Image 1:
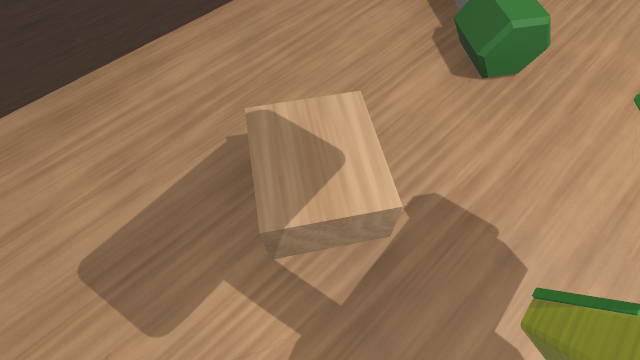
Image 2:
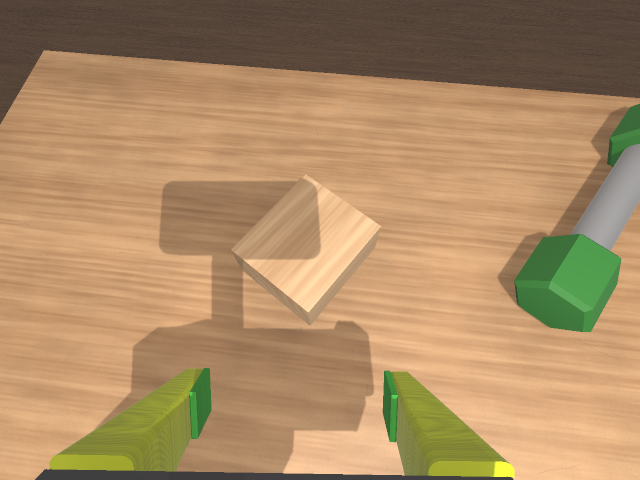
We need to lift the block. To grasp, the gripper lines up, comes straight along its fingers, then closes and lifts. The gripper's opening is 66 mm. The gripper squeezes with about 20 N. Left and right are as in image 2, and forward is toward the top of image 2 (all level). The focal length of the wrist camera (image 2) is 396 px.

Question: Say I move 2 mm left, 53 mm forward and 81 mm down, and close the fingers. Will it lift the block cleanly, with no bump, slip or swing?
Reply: No.

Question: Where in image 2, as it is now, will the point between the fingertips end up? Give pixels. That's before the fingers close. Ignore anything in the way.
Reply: (303, 310)
